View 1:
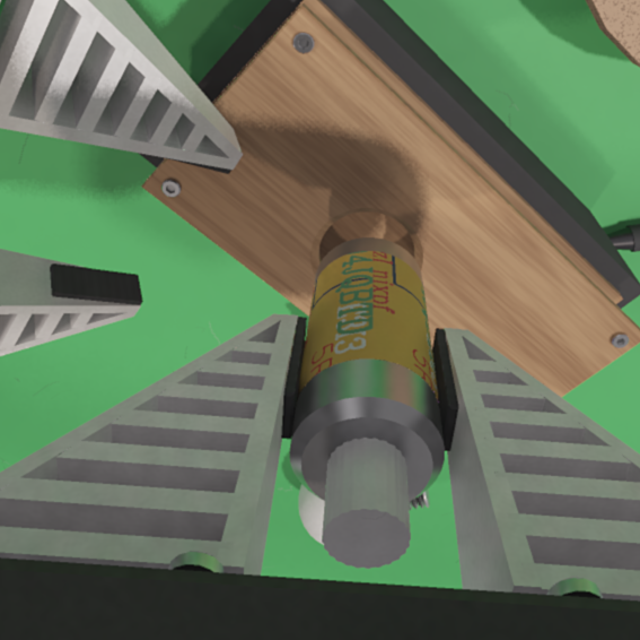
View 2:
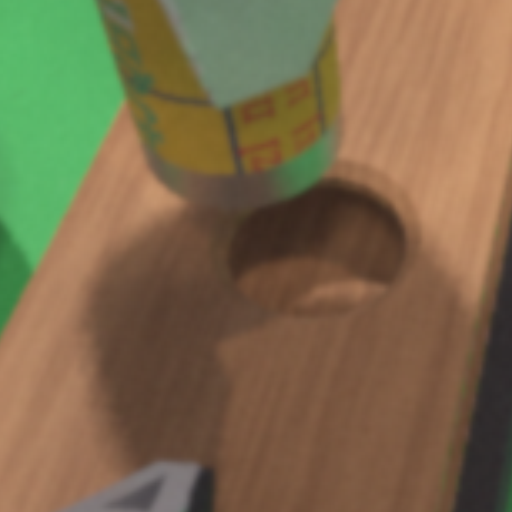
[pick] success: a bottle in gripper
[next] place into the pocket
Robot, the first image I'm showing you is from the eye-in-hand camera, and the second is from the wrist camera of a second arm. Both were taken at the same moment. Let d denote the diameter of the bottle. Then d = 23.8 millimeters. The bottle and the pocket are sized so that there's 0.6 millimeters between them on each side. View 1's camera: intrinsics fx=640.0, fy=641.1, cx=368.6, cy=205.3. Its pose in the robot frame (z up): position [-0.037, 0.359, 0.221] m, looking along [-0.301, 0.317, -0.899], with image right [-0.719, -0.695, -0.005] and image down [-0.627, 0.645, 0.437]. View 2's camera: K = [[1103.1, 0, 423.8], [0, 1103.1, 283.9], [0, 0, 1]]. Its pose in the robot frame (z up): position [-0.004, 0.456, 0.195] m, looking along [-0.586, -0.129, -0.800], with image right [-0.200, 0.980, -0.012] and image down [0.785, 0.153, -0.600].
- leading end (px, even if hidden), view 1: (368, 279)
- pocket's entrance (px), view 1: (366, 258)
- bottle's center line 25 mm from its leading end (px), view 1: (368, 352)
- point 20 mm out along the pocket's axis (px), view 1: (366, 303)
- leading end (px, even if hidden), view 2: (246, 144)
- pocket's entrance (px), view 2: (315, 234)
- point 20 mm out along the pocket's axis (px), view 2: (300, 130)
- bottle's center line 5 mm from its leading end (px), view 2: (240, 114)
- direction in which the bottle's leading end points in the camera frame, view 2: [0.01, 0.60, 0.80]
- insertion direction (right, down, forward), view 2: [0.01, 0.60, 0.80]
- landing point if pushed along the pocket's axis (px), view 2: (268, 253)
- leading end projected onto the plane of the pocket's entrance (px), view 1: (369, 235)
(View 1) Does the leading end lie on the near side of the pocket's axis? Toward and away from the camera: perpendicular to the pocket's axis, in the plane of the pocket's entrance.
yes
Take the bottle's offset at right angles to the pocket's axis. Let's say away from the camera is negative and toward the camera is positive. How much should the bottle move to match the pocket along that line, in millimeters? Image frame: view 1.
-7 mm
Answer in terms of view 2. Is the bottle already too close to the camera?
Yes
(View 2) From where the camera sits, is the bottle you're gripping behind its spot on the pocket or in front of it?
In front
